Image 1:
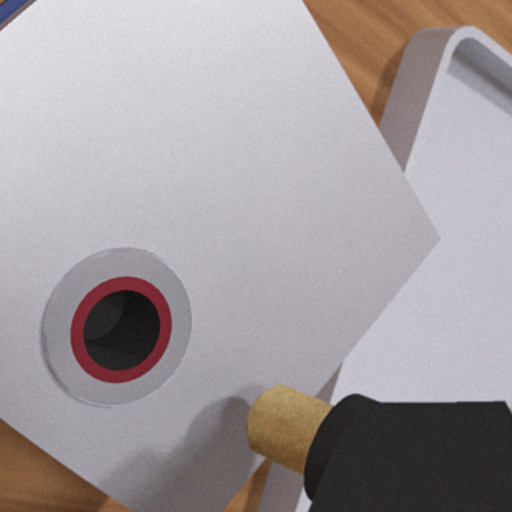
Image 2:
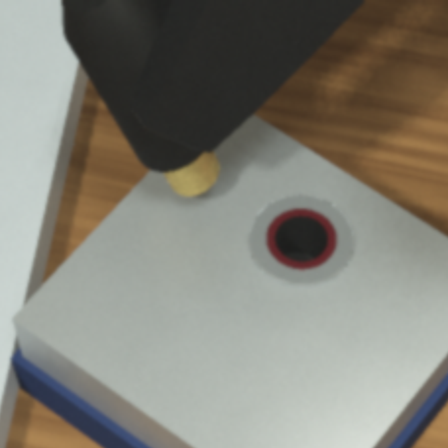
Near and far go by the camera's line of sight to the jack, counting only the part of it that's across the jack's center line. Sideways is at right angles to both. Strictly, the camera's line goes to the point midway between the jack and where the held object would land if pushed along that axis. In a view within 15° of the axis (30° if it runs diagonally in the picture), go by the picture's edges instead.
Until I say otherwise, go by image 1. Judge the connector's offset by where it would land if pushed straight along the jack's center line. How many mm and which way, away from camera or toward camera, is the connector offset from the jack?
25.0 mm away from the camera.
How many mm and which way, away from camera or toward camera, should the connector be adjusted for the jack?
25.0 mm toward the camera.
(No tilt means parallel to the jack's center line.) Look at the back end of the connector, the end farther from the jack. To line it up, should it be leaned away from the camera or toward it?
Toward it
